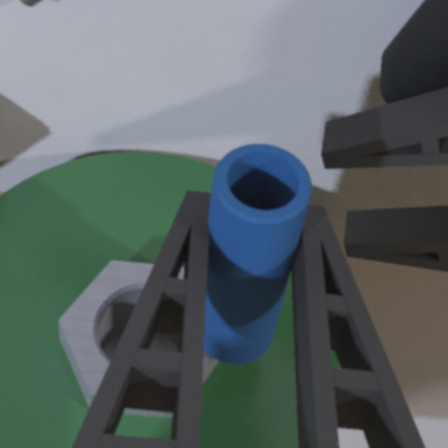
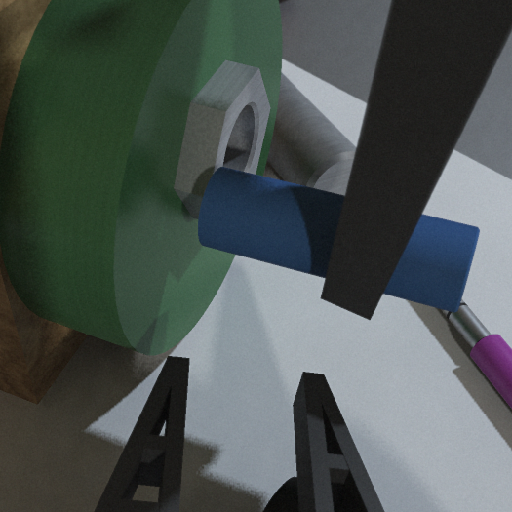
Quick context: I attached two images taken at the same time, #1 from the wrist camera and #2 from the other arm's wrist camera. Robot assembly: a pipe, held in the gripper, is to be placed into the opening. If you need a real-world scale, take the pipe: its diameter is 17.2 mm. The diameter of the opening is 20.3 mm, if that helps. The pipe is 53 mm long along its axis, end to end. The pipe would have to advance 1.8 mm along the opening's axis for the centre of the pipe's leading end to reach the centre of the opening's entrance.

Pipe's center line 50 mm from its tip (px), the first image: (260, 192)
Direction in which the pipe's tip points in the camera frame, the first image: [-0.10, 0.67, 0.73]
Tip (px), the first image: (234, 327)
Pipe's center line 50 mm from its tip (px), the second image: (450, 266)
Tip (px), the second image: (213, 206)
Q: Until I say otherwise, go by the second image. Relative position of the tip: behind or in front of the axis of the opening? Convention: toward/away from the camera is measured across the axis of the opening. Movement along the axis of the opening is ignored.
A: In front
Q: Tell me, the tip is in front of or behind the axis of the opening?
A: In front
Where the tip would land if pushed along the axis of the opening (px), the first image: (233, 331)
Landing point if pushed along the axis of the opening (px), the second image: (206, 204)
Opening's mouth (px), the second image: (241, 150)
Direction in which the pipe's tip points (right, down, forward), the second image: [-0.93, -0.25, 0.25]
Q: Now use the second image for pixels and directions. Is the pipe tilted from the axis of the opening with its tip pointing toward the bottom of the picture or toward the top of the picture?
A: Down
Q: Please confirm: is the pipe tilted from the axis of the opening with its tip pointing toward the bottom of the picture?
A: Yes
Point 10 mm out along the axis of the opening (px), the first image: (146, 303)
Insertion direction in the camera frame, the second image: [-0.92, -0.29, 0.26]
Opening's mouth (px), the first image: (144, 327)
